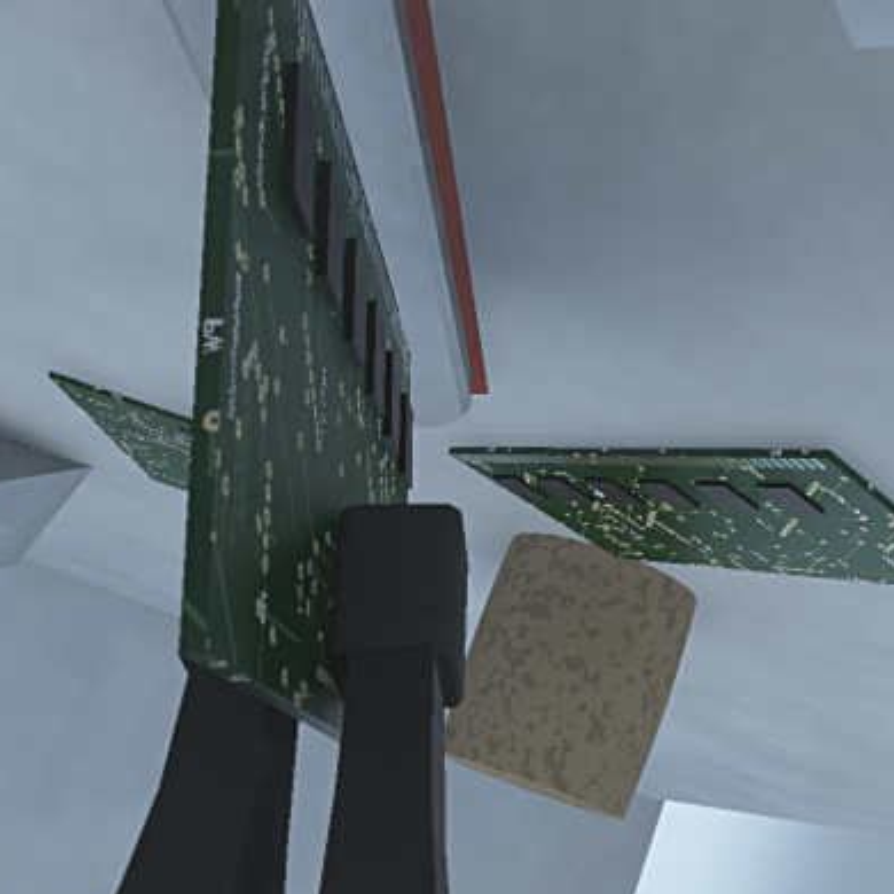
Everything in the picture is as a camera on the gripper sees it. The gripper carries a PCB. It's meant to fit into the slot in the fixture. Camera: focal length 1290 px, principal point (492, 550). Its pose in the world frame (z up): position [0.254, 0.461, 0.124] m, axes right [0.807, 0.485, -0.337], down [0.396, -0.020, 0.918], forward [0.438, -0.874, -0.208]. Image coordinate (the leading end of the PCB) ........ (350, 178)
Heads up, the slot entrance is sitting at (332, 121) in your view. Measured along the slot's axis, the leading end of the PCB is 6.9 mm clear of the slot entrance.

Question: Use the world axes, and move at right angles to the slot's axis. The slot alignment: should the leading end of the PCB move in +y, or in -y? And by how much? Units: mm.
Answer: -y, 1.5 mm

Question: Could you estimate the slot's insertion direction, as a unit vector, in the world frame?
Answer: [-0.28, -0.19, -0.94]

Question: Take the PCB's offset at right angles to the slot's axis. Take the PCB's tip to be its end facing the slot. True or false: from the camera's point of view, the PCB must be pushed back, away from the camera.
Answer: True

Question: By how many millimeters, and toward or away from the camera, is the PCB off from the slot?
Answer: 0.8 mm toward the camera.

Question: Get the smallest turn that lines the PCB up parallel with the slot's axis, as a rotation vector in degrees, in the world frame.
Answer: [0, 0, 0]

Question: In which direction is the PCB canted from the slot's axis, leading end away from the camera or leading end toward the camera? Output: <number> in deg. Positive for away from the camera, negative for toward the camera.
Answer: 0

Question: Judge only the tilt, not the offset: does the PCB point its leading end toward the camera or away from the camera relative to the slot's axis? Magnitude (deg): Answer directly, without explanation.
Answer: 0°

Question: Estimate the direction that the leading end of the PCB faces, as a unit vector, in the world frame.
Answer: [-0.28, -0.19, -0.94]

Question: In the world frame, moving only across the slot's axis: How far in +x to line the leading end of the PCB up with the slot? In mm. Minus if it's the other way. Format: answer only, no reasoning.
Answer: -1.4
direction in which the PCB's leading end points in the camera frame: [0.00, -0.97, 0.24]
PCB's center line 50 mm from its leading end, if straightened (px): (336, 659)
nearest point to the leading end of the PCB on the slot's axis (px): (330, 181)
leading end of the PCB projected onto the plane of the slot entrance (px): (352, 118)
